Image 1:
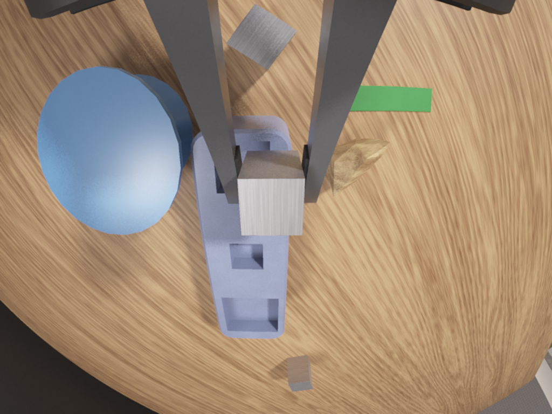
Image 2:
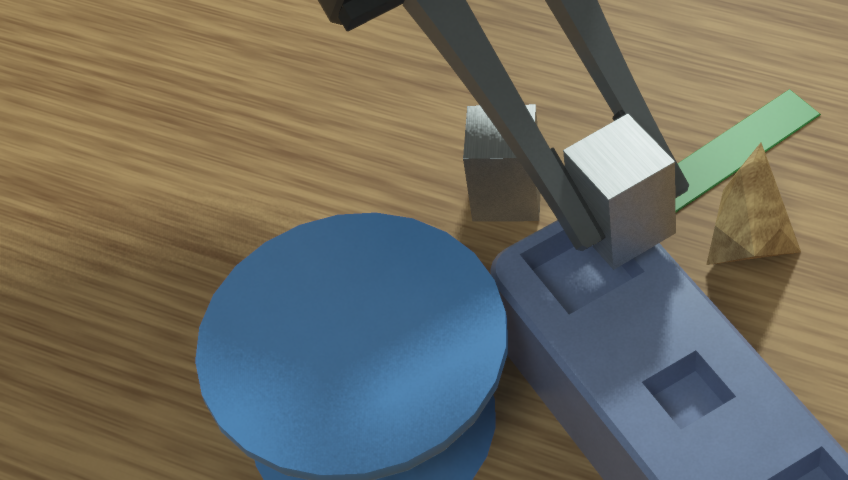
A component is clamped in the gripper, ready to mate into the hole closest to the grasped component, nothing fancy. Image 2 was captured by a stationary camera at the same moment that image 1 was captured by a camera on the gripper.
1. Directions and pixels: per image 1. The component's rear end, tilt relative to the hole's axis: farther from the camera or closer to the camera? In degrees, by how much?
closer, 1 degree
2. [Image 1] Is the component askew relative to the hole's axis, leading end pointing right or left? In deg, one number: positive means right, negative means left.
1
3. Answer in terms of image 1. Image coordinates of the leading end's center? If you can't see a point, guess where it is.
[272, 174]
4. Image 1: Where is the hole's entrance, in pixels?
[241, 168]
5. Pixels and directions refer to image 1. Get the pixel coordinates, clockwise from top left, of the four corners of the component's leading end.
[247, 150], [298, 150], [296, 196], [249, 196]
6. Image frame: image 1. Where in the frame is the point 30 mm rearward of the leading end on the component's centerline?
[271, 203]
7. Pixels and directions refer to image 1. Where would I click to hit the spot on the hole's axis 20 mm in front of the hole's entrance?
[237, 184]
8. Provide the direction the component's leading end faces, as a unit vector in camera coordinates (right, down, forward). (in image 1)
[0.00, -0.47, 0.88]
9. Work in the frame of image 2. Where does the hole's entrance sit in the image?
[581, 262]
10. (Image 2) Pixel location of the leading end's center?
[622, 227]
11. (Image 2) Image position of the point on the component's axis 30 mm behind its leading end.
[619, 165]
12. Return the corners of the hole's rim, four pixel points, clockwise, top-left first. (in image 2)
[519, 254], [593, 213], [644, 271], [568, 314]
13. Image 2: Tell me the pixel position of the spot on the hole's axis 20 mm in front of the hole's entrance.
[579, 223]
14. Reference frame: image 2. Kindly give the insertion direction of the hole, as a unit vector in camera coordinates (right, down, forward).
[0.11, 0.60, 0.79]
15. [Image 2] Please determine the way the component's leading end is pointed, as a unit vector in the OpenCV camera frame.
[0.13, 0.60, 0.79]
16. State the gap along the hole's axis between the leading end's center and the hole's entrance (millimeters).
7 mm
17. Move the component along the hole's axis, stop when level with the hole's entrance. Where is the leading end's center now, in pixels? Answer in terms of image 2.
[623, 240]
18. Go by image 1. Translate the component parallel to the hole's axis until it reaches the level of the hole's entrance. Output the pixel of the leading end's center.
[272, 168]
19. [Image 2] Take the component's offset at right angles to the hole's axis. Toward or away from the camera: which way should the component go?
Toward the camera
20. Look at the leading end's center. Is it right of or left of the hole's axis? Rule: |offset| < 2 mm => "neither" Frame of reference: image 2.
right
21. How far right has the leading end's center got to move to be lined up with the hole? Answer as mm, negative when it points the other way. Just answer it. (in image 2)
-13
